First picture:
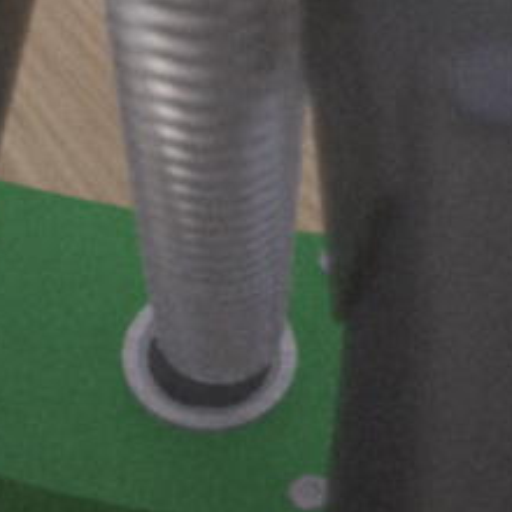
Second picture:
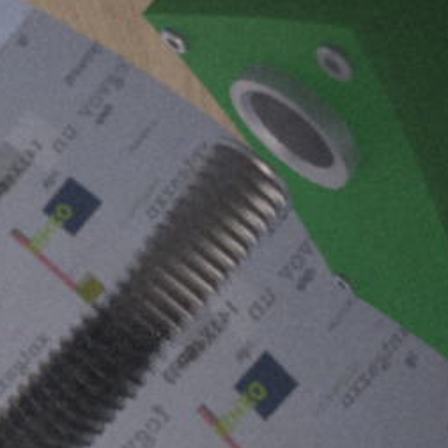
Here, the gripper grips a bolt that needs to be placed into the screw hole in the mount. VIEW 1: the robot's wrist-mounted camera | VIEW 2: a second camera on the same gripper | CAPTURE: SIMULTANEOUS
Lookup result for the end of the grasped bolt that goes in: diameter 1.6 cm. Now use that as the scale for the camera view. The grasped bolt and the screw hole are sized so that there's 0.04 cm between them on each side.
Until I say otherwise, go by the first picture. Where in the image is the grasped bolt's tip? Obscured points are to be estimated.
(220, 333)
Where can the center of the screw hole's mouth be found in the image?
(209, 353)
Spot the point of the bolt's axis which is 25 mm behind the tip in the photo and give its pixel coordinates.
(217, 244)
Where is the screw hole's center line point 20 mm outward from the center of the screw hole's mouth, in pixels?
(213, 296)
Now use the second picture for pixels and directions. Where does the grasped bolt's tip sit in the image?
(255, 168)
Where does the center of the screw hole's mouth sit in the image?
(288, 135)
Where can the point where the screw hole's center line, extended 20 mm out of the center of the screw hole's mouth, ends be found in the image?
(216, 226)
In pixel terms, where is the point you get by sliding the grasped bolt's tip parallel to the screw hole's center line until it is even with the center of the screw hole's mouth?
(285, 129)
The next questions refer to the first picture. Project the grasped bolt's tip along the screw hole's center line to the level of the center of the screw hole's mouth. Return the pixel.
(218, 355)
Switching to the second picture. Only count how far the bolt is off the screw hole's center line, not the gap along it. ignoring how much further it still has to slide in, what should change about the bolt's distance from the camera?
make it farther
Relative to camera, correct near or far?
Far
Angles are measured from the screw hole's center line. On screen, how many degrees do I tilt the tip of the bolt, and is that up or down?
2°, down
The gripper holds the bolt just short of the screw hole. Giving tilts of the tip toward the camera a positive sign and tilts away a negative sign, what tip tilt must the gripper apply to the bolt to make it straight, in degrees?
-2°
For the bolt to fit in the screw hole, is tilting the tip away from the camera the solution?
Yes
